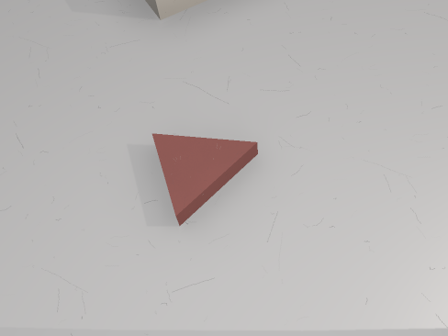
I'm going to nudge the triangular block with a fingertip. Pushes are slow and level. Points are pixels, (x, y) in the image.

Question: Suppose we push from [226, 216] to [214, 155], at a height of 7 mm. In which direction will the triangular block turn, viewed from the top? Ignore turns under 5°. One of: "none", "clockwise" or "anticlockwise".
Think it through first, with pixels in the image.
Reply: In the image, it goes mostly up.
The center of mass is at [196, 167].
The push's line passes right of the center of mass.
Pushing up, right of the center of mass, turns it counterclockwise.
Answer: anticlockwise
